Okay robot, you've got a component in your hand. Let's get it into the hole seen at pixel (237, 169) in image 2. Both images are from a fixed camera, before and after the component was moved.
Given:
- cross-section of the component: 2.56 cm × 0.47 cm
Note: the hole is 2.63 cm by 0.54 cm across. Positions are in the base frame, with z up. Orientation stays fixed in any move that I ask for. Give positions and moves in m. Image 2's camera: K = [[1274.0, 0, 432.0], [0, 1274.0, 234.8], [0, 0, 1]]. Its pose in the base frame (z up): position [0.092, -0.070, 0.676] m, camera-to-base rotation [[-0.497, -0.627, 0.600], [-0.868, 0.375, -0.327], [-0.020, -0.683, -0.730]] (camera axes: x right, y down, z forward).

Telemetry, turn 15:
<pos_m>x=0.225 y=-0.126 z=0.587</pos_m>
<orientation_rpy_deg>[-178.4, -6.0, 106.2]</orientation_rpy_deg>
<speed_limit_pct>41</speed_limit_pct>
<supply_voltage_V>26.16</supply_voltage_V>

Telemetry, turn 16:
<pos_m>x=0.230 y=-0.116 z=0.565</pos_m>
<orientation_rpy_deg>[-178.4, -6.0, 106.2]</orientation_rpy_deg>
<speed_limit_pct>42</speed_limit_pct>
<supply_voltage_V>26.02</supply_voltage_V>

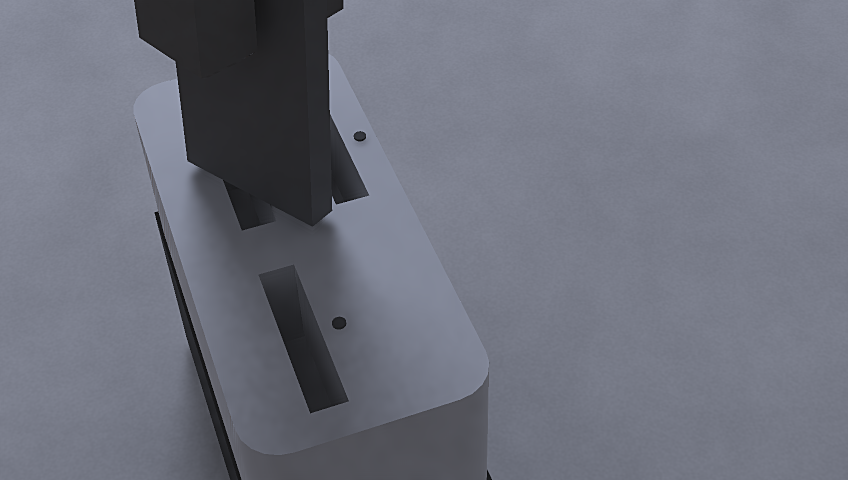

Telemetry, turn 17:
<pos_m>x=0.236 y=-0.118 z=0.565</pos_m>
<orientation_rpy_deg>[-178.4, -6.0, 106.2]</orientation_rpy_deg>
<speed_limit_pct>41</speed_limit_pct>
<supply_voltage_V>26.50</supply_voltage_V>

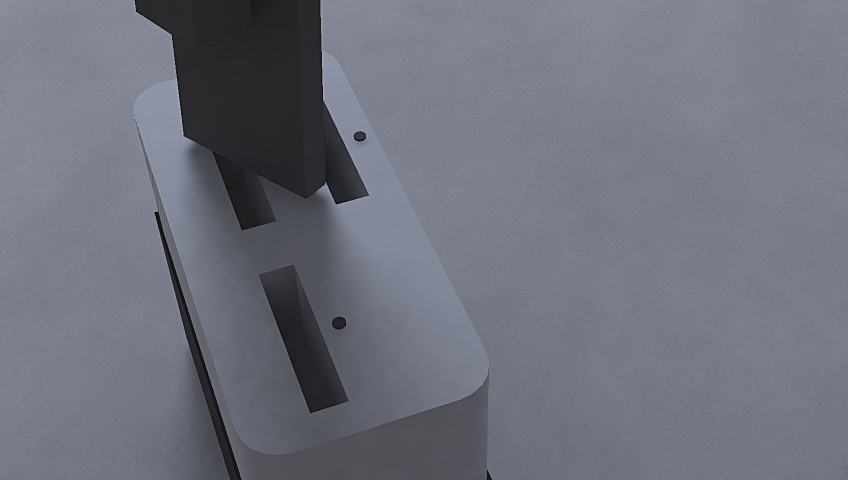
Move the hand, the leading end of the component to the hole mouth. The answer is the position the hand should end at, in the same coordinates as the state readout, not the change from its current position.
x=0.237 y=-0.115 z=0.564
